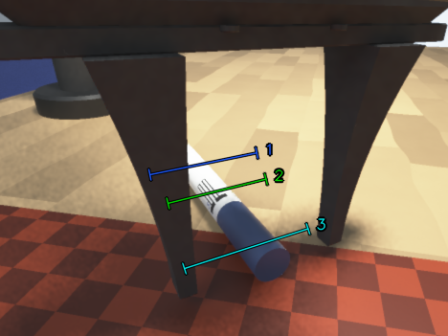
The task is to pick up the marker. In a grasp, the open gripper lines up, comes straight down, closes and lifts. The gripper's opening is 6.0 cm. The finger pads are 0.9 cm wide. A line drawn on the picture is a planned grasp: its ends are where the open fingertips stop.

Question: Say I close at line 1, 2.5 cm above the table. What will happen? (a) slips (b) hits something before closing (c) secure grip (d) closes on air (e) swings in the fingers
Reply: d
